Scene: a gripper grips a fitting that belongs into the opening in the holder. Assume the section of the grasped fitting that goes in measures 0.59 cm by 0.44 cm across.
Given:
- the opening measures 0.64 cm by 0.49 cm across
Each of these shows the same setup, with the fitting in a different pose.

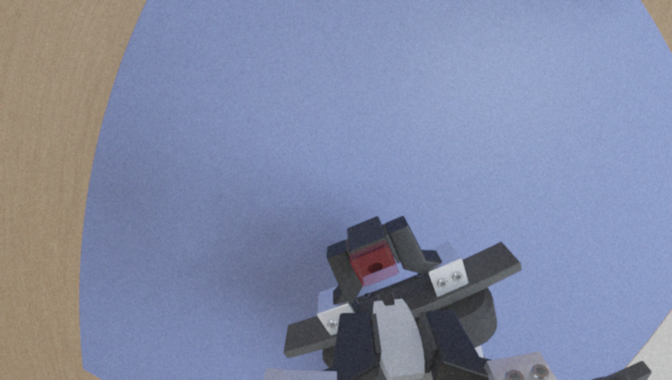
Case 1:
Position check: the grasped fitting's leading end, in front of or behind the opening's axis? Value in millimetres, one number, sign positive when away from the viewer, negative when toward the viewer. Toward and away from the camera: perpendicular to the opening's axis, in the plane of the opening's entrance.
0
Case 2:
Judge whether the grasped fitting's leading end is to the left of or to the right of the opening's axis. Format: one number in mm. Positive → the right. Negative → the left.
+2
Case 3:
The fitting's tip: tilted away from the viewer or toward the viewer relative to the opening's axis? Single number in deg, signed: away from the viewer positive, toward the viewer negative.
-3
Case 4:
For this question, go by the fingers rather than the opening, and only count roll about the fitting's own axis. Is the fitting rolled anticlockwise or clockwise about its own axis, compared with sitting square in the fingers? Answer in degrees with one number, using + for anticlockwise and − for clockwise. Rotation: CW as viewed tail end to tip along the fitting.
+3
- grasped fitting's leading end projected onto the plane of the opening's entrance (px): [379, 266]

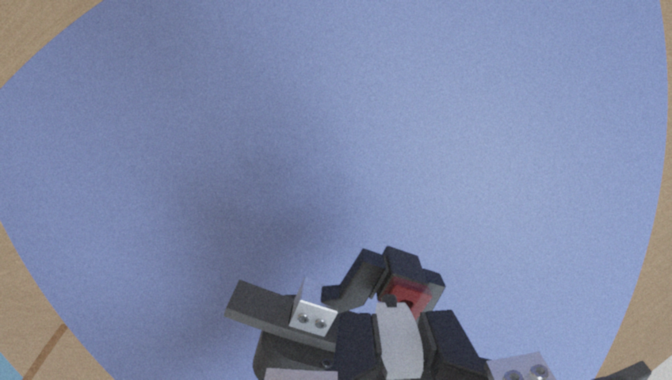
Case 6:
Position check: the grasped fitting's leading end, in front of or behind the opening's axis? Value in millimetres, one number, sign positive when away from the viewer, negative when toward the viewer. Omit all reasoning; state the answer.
-7
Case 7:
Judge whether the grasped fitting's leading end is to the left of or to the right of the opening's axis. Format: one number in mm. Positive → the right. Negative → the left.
-6
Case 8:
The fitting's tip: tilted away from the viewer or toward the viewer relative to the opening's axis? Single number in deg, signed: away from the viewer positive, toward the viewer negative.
+2
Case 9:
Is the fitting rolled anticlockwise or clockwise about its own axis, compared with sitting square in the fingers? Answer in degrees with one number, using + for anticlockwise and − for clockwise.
-1
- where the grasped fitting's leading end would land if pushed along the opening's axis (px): [388, 294]

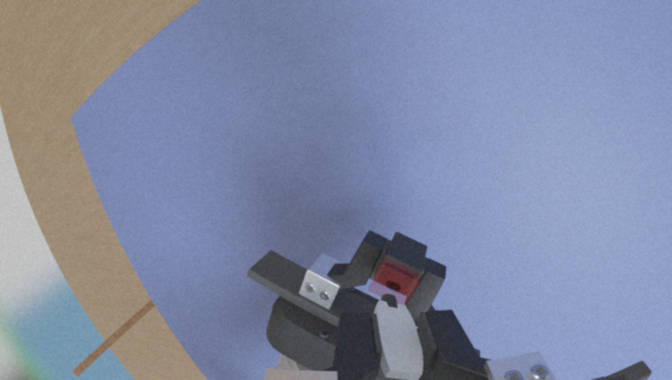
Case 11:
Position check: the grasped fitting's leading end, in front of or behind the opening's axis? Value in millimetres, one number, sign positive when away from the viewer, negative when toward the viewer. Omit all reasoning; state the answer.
-2
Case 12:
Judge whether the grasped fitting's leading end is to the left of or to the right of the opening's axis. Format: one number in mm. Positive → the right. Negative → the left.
0
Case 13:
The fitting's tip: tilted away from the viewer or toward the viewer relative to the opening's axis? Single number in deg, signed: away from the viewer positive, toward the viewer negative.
+6
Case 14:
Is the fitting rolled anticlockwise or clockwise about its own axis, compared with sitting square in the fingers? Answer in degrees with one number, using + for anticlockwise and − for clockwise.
-16
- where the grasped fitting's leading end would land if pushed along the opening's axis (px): [394, 283]

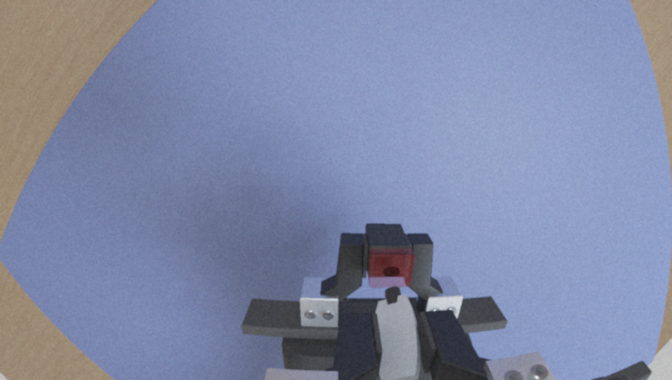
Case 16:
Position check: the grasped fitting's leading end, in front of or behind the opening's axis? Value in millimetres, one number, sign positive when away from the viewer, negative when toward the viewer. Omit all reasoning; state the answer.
+1
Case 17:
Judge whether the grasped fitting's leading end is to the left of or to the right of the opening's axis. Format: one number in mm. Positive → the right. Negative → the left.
-1
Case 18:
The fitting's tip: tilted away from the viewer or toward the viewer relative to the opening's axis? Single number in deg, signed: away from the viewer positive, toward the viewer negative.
-10
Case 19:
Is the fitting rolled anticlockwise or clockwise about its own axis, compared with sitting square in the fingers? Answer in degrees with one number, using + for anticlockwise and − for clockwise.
+25
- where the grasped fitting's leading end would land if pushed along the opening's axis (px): [388, 275]

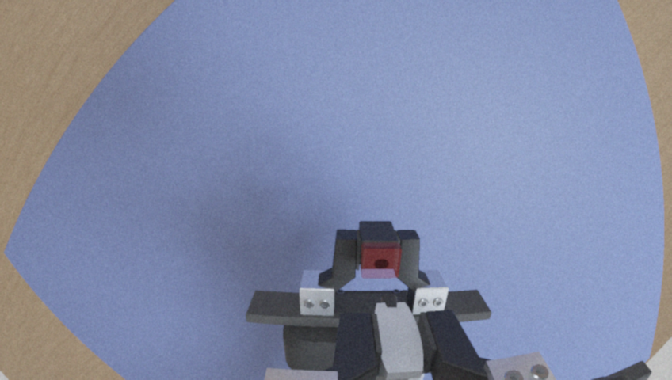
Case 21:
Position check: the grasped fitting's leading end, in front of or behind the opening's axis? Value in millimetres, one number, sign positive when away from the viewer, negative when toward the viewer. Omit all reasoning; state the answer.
0
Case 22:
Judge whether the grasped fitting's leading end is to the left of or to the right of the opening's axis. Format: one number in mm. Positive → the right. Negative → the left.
0
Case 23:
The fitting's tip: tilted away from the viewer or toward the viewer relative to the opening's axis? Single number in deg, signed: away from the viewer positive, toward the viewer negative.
0
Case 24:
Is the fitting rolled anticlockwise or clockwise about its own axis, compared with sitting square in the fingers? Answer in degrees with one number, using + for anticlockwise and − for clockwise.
0
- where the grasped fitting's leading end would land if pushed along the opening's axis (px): [381, 264]

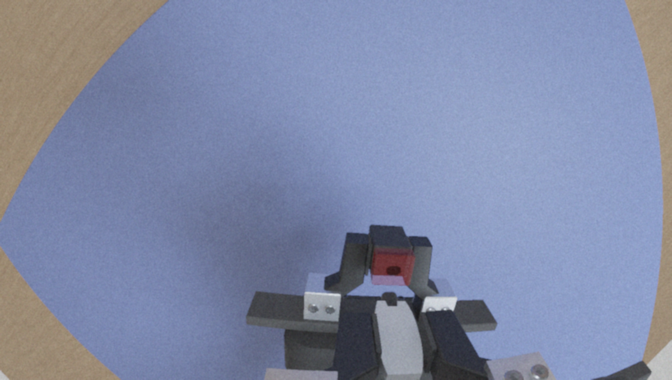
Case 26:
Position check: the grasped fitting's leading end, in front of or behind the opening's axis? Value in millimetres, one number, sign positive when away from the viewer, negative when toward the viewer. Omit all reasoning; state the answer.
-2
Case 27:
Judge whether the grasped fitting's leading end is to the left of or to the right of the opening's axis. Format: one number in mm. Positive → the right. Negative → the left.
-4
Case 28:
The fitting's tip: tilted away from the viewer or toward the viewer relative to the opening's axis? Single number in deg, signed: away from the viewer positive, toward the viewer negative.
-3
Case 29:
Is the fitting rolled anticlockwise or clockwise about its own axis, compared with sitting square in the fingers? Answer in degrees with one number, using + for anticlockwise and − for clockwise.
-2
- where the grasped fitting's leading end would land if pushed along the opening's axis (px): [383, 270]

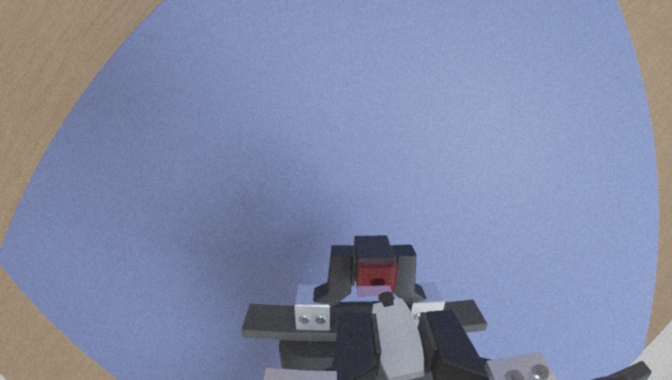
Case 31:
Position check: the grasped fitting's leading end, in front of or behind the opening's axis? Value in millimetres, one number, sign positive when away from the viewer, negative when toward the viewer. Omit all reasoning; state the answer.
-8
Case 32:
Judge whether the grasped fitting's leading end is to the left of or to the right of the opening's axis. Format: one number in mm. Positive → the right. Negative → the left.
+2
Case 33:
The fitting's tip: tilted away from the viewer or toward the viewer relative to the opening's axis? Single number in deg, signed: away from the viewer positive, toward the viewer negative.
-2
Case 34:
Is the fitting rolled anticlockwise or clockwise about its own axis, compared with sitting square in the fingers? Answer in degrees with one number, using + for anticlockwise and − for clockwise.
+12
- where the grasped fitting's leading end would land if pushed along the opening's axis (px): [379, 268]

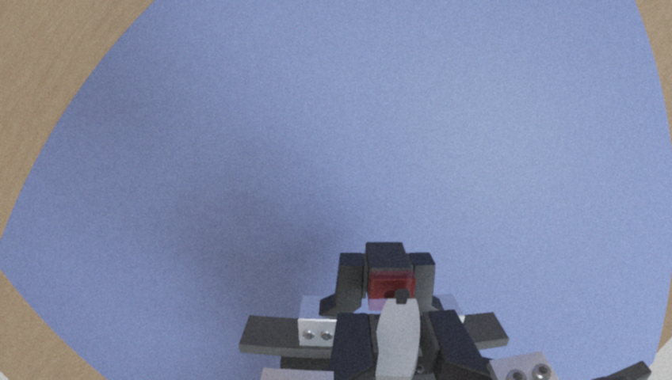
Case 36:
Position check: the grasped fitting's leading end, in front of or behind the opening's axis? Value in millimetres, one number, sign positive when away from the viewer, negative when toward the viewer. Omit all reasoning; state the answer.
-2
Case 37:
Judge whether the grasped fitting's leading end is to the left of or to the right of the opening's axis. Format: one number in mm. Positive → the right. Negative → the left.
+4
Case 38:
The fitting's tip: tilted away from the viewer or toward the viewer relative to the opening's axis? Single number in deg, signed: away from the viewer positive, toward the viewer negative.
-4
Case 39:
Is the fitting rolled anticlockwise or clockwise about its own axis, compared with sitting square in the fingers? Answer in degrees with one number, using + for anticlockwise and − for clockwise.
+10
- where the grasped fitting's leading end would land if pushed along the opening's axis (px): [401, 289]
